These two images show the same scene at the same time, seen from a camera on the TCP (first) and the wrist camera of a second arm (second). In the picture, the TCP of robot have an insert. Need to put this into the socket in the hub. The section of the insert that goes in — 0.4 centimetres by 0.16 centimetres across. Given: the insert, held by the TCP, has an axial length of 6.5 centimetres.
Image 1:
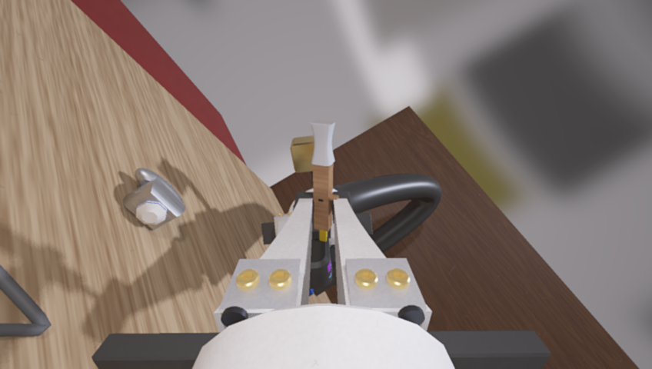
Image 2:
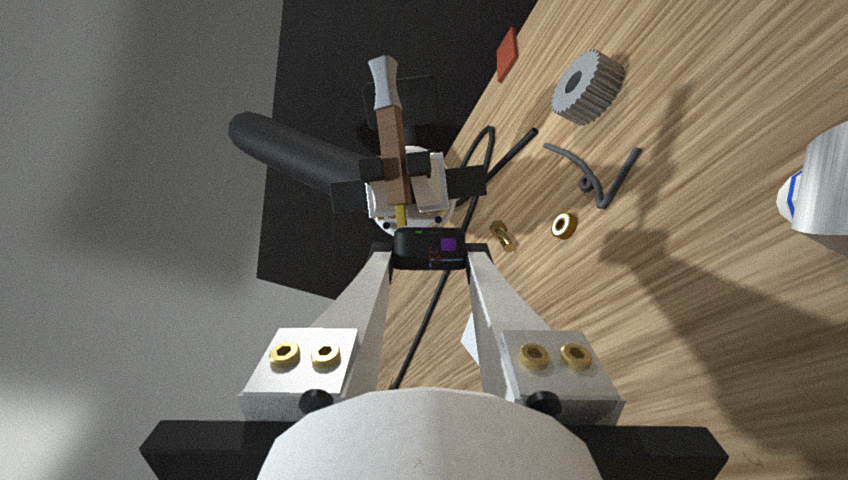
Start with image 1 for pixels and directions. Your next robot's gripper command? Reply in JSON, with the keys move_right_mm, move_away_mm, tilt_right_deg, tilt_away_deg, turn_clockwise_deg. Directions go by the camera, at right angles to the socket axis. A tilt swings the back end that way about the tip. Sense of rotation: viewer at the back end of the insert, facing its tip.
{"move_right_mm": -2.7, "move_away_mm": 2.4, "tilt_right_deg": -7, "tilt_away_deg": 1, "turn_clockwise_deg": -21}
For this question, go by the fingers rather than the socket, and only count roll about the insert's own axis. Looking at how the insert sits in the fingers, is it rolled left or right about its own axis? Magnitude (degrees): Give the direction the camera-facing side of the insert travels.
Can't tell exactly from this view: somewhere between 41° left and 13° right. A closer look or another angle would help.
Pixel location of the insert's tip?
(323, 240)
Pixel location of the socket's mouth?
(318, 238)
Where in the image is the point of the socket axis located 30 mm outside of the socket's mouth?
(310, 192)
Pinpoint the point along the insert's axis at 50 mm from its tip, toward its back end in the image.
(323, 154)
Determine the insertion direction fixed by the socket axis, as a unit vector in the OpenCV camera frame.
[0.11, 0.89, 0.45]
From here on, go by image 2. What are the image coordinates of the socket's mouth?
(409, 227)
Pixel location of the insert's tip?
(402, 226)
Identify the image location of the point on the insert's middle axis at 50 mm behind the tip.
(387, 101)
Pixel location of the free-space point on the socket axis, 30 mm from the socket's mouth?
(409, 151)
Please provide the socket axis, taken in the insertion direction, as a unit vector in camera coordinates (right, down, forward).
[0.00, 1.00, 0.05]
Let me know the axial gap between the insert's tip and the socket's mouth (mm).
0.4 mm
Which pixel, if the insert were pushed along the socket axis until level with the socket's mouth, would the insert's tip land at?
(402, 227)
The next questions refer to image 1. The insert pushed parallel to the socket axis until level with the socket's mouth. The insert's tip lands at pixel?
(323, 240)
